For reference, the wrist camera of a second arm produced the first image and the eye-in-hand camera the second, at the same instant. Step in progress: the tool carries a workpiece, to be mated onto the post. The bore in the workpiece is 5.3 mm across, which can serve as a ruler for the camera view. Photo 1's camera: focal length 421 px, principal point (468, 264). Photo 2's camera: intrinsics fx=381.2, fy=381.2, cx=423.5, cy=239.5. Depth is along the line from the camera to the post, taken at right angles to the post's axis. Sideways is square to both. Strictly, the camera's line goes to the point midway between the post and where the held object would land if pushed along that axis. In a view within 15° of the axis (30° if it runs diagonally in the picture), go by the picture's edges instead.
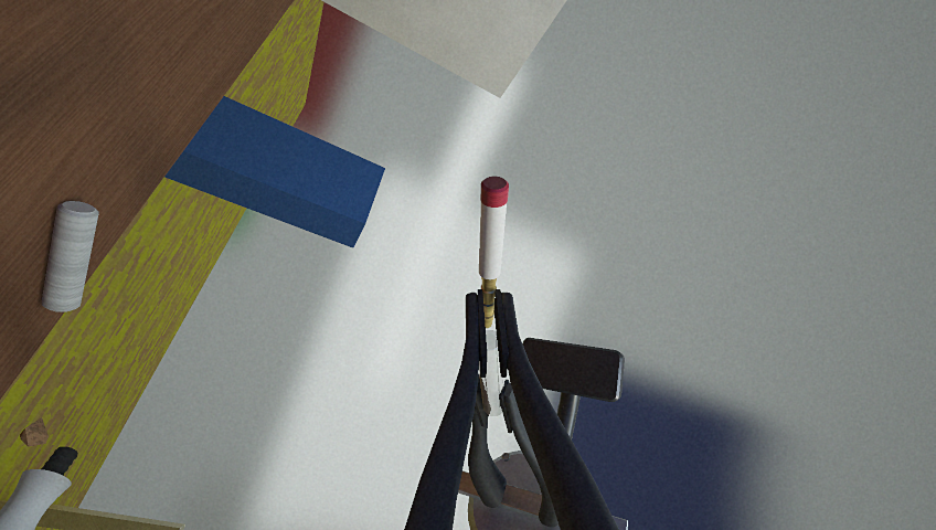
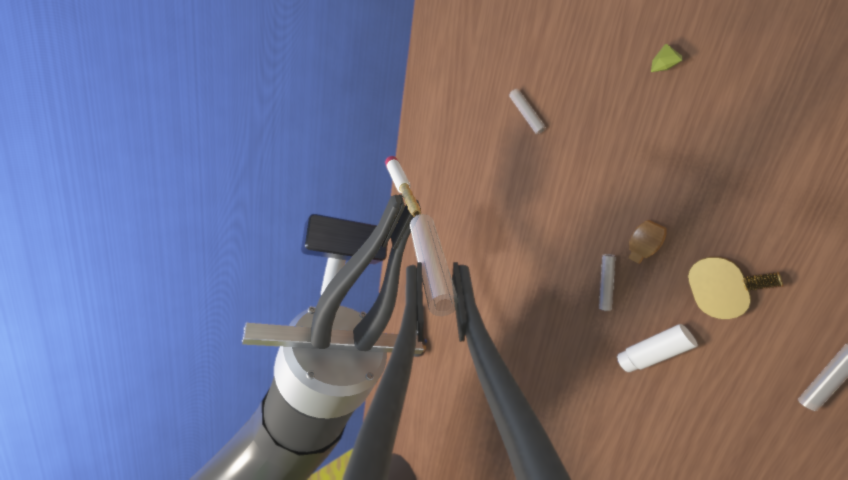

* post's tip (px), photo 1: (486, 323)
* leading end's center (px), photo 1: (488, 339)
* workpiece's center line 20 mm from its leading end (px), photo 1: (491, 372)
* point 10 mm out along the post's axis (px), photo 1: (485, 341)
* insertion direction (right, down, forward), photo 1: [0.01, -0.71, -0.70]
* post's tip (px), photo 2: (416, 213)
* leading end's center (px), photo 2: (421, 223)
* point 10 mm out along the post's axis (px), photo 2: (422, 226)
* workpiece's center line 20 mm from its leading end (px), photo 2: (430, 255)
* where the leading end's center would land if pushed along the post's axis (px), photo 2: (415, 209)
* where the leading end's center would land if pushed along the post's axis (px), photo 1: (490, 320)

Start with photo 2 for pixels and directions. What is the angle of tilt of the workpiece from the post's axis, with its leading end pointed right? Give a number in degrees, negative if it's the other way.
6.2

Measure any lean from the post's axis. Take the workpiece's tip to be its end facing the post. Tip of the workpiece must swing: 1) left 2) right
1

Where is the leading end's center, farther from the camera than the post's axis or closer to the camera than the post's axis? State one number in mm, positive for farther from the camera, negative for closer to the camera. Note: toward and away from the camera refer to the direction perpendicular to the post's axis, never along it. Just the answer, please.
-2
